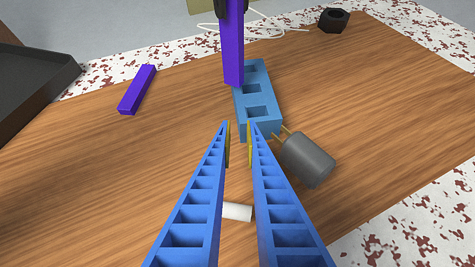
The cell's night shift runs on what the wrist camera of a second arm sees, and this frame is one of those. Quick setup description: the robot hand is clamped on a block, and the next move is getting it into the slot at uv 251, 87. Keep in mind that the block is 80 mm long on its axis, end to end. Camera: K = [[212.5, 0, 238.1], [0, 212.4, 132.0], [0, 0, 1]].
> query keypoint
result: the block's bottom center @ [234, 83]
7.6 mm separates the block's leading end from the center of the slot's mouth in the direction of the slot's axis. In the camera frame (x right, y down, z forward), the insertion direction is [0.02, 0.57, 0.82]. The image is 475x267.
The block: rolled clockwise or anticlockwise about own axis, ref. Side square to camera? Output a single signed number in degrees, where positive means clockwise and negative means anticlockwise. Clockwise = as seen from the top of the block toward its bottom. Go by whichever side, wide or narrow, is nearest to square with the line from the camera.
30
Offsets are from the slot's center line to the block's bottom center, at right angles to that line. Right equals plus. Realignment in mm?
17.4 mm
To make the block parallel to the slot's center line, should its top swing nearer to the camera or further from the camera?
nearer
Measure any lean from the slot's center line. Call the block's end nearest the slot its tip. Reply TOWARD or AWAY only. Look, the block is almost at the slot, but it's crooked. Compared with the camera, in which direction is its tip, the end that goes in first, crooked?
TOWARD
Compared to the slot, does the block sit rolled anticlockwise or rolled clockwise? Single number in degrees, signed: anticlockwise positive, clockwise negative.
-36
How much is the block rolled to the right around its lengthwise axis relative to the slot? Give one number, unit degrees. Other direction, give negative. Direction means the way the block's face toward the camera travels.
-36
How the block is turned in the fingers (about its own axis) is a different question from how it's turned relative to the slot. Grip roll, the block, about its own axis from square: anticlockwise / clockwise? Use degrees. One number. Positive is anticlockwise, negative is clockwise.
27
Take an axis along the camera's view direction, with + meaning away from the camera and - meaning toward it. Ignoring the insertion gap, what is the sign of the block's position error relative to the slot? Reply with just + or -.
-
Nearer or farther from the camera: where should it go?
farther
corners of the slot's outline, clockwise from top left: [241, 84], [259, 82], [262, 90], [243, 92]
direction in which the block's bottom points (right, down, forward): [0.02, 0.65, 0.76]
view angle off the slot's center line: 47°
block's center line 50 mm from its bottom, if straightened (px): [231, 35]
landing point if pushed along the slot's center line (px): [234, 89]
